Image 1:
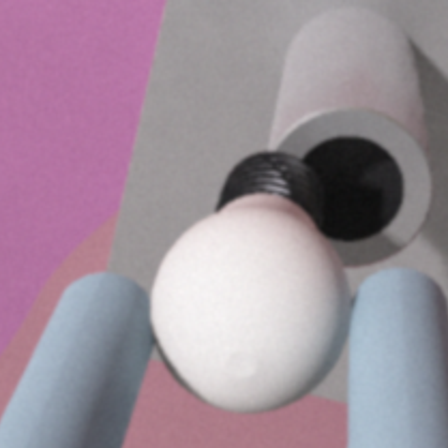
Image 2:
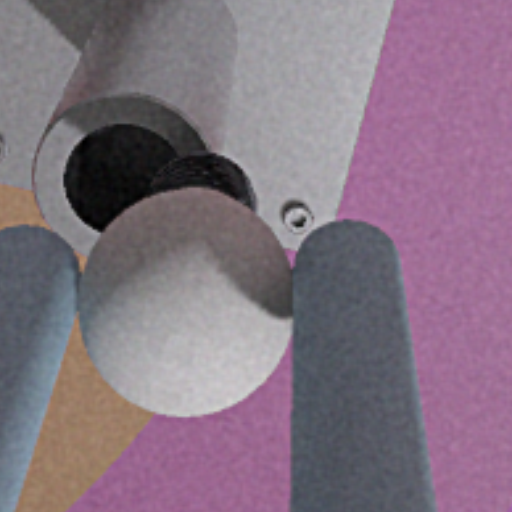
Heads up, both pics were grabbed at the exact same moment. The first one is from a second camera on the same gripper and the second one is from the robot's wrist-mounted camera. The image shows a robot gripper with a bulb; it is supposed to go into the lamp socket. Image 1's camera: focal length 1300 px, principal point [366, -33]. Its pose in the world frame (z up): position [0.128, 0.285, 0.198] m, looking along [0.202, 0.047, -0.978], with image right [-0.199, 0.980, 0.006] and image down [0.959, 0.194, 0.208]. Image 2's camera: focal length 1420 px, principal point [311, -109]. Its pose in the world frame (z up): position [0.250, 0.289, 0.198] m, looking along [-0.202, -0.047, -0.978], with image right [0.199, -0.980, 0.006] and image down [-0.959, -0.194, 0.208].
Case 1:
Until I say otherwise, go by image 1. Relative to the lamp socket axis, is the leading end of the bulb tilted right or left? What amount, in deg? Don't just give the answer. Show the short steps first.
Leading end at [272, 195]
30 mm back along its center line: [246, 338]
If it were straight, that would be at [251, 318]
The difference has a component of 4.1 px left
At about 10.77 px/mm, that's 4.1 / 10.77 = 0.4 mm
Its back end leans asin(0.4 / 30) = 1° that way, so its leading end points right
Answer: right, 1°
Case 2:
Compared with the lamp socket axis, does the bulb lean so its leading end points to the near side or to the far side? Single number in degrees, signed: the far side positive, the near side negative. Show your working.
Leading end at [272, 195]
30 mm back along its center line: [246, 338]
If it were straight, that would be at [251, 318]
The difference has a component of 20.8 px to the far side
At about 9.89 px/mm, that's 20.8 / 9.89 = 2.1 mm
Its back end leans asin(2.1 / 30) = 4° that way, so its leading end points to the near side
Answer: -4
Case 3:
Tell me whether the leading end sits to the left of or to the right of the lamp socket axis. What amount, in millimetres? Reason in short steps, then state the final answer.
Leading end at [272, 195], lamp socket at [348, 189]
Gap along the axis ≈ 3.8 mm
Pushed straight in, it lands at [275, 183]
Its miss has a component of 73.4 px left
Scale that way ≈ 8.45 px/mm
Offset = 73.4 / 8.45 = 8.7 mm
Answer: left, 8.7 mm
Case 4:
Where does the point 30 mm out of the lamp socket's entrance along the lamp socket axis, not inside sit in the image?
[345, 306]
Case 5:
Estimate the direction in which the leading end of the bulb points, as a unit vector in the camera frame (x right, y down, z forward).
[0.01, -0.27, 0.96]
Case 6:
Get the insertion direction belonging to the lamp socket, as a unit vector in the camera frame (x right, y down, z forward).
[-0.01, -0.21, 0.98]
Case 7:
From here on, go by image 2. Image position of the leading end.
[201, 202]
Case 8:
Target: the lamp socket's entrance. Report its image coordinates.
[124, 181]
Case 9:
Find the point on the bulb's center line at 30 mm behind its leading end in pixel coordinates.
[183, 327]
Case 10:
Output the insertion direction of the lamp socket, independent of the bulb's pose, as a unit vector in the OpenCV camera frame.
[-0.01, -0.21, 0.98]
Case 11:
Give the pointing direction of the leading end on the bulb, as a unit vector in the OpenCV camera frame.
[-0.03, -0.14, 0.99]
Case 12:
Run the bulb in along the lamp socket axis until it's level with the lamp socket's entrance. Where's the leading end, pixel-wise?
[204, 187]
